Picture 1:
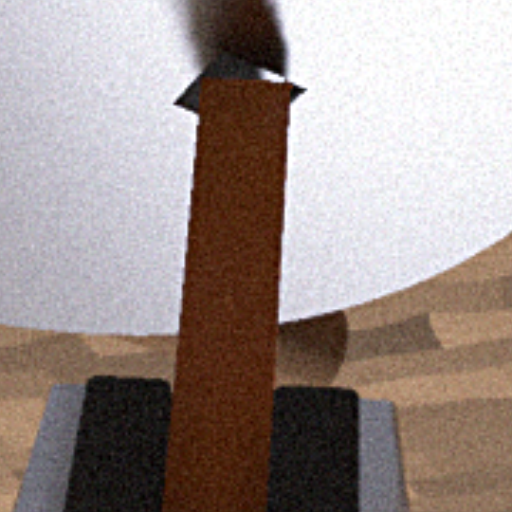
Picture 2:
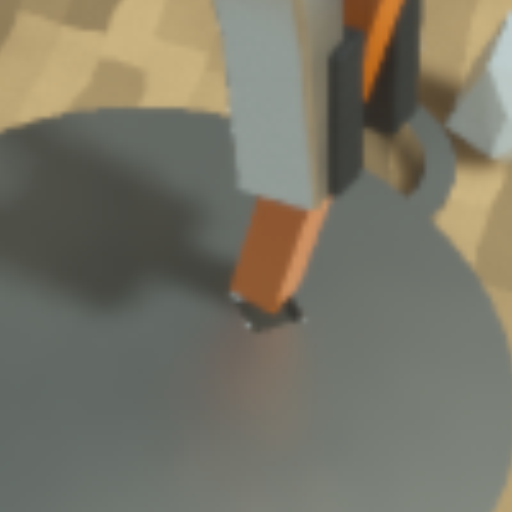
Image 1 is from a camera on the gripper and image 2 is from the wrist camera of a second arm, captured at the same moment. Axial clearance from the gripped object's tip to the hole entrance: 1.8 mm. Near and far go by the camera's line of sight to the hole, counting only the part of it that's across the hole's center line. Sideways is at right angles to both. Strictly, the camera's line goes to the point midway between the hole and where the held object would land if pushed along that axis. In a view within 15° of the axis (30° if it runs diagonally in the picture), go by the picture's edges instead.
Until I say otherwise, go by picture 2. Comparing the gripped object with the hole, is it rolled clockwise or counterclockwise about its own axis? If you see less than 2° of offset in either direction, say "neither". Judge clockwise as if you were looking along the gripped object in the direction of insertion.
Counterclockwise
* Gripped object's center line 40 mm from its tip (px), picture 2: [334, 75]
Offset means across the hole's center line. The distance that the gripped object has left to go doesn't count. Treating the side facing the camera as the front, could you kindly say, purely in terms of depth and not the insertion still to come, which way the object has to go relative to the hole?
Toward the front
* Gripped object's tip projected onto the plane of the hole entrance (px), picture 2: [261, 296]
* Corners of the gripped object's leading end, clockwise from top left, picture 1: [207, 77], [285, 81], [284, 129], [209, 125]
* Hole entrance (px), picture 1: [238, 96]
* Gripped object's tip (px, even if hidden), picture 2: [263, 288]
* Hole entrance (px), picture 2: [266, 304]
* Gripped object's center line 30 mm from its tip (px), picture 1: [222, 429]
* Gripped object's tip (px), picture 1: [246, 103]
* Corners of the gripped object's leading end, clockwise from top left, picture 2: [257, 264], [294, 286], [270, 313], [233, 291]
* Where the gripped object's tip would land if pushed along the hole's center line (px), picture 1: [247, 86]
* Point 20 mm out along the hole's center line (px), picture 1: [223, 301]
